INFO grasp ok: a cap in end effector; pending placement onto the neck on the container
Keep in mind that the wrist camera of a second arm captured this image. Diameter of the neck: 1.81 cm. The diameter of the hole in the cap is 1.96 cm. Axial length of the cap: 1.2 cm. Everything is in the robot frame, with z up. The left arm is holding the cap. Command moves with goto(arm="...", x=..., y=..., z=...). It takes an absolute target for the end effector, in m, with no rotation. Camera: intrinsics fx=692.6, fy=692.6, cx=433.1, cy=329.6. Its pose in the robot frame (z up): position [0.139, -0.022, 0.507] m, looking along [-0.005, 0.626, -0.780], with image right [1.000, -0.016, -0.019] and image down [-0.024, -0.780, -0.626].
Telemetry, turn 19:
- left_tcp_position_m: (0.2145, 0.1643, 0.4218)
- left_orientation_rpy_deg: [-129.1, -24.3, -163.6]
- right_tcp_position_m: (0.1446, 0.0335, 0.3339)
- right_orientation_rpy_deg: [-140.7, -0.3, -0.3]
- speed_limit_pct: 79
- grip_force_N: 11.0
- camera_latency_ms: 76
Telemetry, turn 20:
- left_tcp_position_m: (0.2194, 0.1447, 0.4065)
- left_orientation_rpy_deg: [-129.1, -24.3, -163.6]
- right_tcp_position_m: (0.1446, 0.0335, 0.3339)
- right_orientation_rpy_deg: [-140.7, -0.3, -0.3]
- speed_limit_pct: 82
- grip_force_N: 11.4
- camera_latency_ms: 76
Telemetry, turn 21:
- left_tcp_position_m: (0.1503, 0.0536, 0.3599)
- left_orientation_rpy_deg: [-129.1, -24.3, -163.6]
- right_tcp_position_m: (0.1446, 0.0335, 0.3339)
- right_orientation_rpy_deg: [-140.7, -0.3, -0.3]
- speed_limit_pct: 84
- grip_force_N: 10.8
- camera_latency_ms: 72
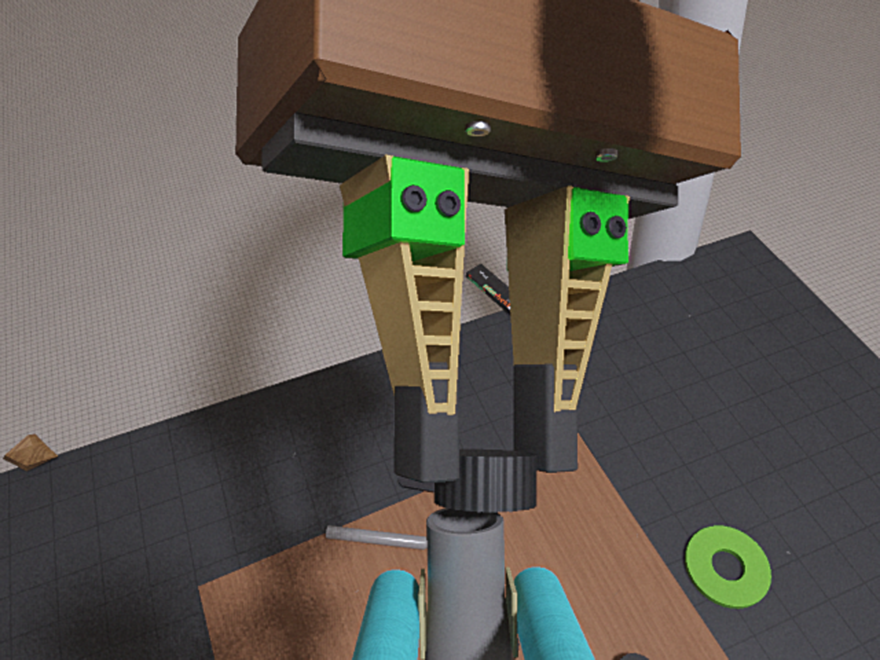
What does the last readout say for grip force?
10.8 N
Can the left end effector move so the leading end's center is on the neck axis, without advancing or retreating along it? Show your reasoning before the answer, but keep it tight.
Now at (0.1503, 0.0536, 0.3599)
Move by (-0.0049, -0.0015, 0.0015)
x: 0.1503 - 0.0049 = 0.1454
y: 0.0536 - 0.0015 = 0.0521
z: 0.3599 + 0.0015 = 0.3614
Answer: goto(arm="left", x=0.1454, y=0.0521, z=0.3614)
